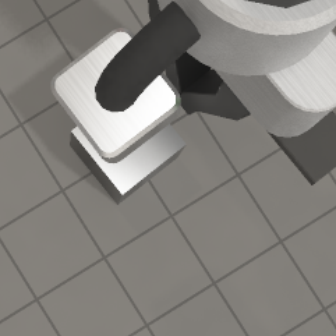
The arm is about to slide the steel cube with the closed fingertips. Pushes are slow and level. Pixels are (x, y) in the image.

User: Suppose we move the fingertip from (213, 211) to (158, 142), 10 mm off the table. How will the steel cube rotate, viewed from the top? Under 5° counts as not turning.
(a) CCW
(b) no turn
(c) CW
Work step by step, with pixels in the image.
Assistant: In the image, it goes mostly up.
The center of mass is at (126, 144). Projected to the push's height, it's at (124, 148).
The push's line passes right of the center of mass.
Pushing up, right of the center of mass, turns it counterclockwise.
Answer: a
